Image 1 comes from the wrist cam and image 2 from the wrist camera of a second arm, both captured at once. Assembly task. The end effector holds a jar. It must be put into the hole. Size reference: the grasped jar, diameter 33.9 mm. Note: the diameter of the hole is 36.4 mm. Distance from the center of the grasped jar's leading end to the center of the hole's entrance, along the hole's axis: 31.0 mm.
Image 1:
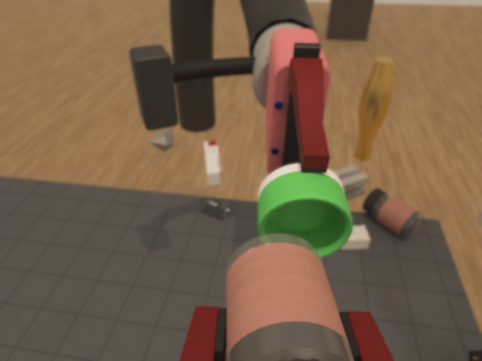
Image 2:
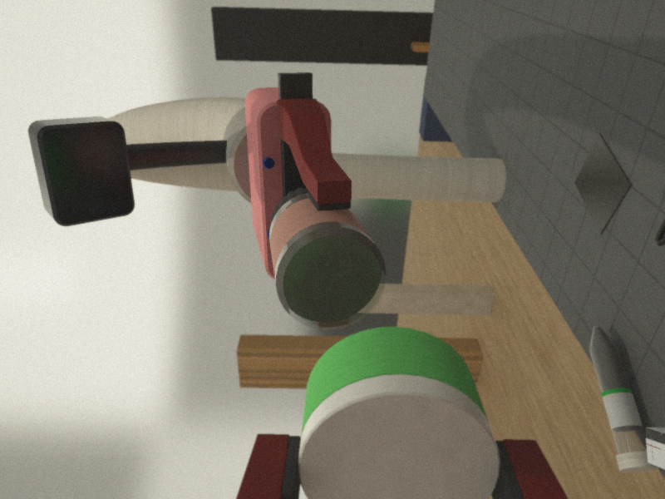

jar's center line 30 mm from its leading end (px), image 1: [284, 339]
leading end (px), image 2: [332, 282]
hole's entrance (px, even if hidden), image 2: [389, 397]

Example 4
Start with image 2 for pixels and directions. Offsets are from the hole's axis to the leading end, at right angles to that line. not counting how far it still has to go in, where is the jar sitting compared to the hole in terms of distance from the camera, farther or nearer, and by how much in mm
nearer, 17.2 mm

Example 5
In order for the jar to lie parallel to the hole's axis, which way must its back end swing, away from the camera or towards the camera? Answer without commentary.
towards

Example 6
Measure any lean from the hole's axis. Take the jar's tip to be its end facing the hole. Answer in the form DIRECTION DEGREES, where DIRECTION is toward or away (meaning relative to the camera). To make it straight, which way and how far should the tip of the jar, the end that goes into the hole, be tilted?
away 3
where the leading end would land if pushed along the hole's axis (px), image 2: [329, 341]

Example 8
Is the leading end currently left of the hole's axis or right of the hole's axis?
left

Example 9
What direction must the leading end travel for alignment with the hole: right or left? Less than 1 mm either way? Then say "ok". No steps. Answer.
right

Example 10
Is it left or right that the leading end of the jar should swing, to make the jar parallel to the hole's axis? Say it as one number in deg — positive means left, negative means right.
11

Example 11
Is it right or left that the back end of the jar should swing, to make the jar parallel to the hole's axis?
right
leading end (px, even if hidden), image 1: [273, 266]
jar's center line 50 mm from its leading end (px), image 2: [312, 231]
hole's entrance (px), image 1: [304, 231]
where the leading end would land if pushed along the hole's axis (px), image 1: [270, 206]
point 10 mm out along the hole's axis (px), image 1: [307, 249]

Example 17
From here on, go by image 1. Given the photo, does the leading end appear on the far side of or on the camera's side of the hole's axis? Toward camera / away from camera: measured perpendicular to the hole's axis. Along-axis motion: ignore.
camera's side

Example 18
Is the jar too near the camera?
Yes

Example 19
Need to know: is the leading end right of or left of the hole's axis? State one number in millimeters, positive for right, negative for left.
-13.9

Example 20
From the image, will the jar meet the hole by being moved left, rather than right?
No
